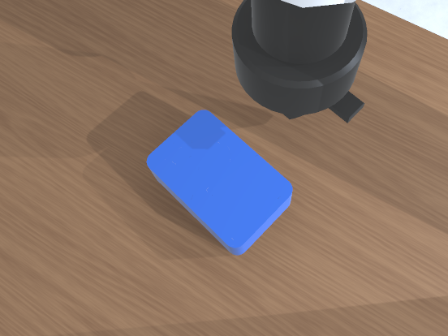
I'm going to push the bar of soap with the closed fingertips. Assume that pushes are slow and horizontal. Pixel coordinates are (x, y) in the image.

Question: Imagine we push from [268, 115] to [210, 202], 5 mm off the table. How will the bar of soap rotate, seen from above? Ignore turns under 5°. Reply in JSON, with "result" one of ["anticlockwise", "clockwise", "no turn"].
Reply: {"result": "no turn"}
